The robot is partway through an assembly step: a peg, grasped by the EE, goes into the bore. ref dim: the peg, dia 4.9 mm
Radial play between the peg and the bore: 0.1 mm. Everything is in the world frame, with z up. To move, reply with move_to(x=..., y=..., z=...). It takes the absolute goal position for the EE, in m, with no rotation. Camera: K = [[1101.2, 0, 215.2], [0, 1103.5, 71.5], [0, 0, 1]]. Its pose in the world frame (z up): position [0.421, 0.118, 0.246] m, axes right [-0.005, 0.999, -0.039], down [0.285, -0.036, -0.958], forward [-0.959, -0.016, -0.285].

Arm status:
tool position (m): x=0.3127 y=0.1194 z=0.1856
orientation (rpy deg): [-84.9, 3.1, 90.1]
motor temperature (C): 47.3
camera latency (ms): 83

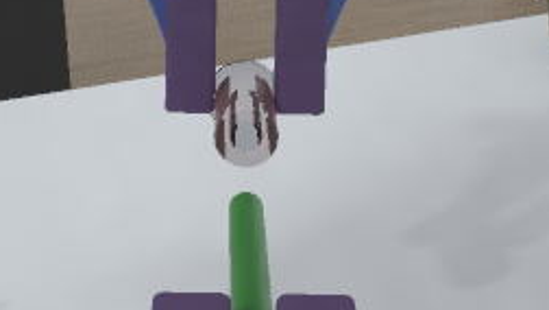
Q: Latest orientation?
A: [-84.9, 3.1, 90.1]

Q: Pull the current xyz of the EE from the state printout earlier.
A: x=0.3127 y=0.1194 z=0.1856

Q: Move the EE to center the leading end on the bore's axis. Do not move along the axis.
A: move_to(x=0.3126, y=0.1200, z=0.1890)
